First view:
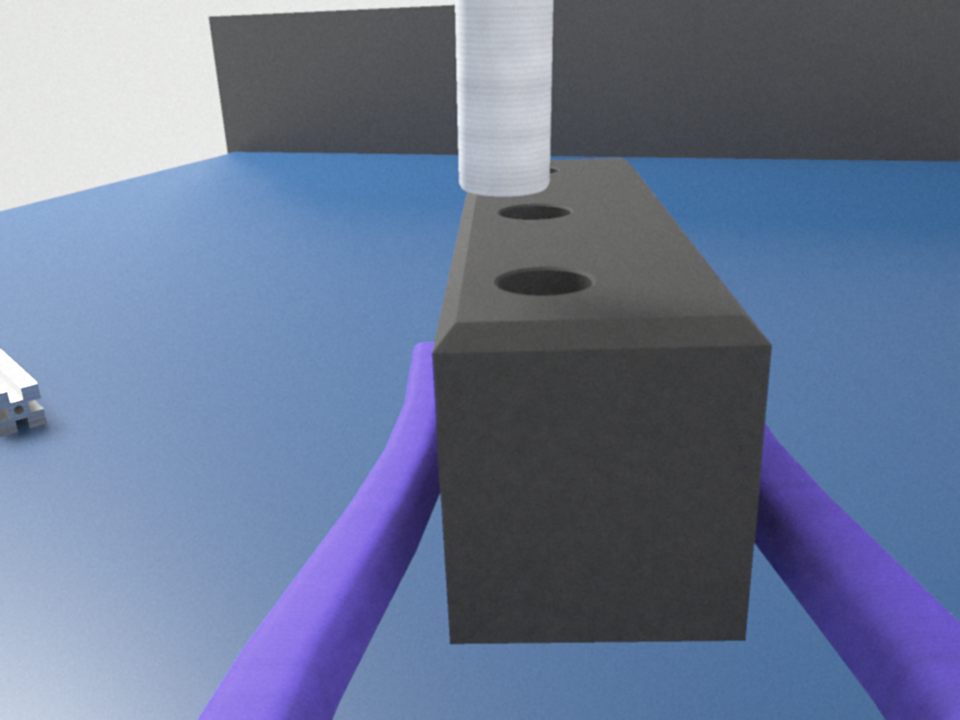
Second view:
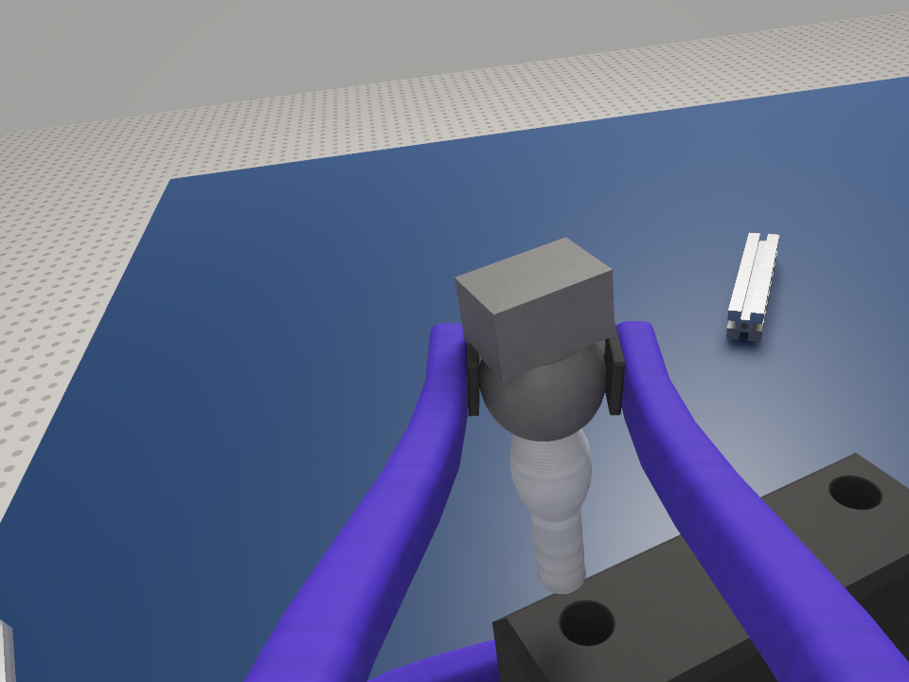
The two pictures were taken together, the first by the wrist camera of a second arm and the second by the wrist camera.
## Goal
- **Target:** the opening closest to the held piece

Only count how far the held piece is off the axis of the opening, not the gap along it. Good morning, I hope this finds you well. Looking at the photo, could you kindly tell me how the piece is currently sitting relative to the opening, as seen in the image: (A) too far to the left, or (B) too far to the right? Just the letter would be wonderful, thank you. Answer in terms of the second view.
A
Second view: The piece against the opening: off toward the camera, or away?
away
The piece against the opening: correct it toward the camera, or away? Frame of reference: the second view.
toward the camera
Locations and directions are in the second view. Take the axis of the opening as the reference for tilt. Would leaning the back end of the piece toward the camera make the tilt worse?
Yes
